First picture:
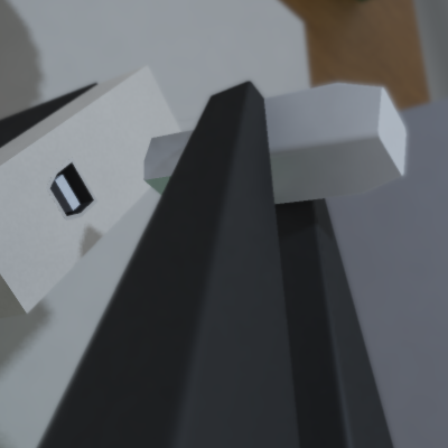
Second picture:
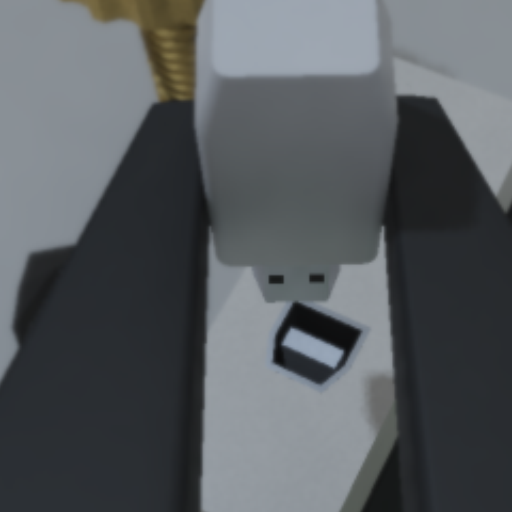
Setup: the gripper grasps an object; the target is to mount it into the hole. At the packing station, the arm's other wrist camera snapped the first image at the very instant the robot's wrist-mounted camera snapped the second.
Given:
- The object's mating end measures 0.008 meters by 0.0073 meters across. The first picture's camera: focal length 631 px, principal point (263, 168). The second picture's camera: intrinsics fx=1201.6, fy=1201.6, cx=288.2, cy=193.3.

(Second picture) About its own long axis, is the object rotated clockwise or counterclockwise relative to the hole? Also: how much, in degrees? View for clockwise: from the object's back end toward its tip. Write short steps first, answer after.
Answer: Across its tip, its midline runs from (252, 266) to (339, 265)
Matched to the hole, that would run from (257, 247) to (335, 284)
So it's rolled about 28° counterclockwise
=> counterclockwise, 28°
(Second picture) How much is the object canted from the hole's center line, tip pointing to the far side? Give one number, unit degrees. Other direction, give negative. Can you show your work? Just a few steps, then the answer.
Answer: If it were straight, the object would be seen about 28° from end-on
It's seen about 23° from end-on
Its back end leans 28 - 23 = 5° to the near side, so its tip points to the far side
=> +5
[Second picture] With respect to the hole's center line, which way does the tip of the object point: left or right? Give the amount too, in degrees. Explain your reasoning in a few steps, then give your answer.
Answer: Tip at (296, 265)
30 mm back along its center line: (295, 95)
If it were straight, that would be at (273, 69)
The difference has a component of 18.7 px right
At about 14.29 px/mm, that's 18.7 / 14.29 = 1.3 mm
Its back end leans asin(1.3 / 30) = 2° that way, so its tip points left
=> left, 2°
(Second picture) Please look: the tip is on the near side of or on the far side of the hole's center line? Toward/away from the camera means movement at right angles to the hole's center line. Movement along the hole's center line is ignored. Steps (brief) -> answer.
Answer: The second picture: tip at (296, 265), hole at (312, 344)
The first picture: tip at (159, 170), hole at (70, 191)
Let g be the gap along the axis, d the offset away from the second picture's camera, and s the offset to the right in the second picture
s ≈ -0.8 mm
In the second picture it looks 7.3 mm out along the axis: 0.4 g + 0.92 d + 0.01 s = 7.3
In the first picture it looks 14.0 mm out along the axis: 0.71 g + 0.44 d + 0.55 s = 14.0
Solving: g = 21.1 mm, d = -1.2 mm
=> near side
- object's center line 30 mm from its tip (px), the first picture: (329, 142)
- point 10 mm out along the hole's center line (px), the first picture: (112, 179)
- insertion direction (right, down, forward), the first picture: [-0.85, 0.22, 0.47]
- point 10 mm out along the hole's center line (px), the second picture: (308, 304)
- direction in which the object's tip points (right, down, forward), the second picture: [0.01, 0.45, 0.89]
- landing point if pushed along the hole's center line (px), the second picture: (306, 357)
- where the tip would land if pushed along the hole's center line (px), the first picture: (65, 196)
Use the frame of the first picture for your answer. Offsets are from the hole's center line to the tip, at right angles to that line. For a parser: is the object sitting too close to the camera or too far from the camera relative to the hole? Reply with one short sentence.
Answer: It is too close to the camera.
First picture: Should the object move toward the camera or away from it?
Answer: away
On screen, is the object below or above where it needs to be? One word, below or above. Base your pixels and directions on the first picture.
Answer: below
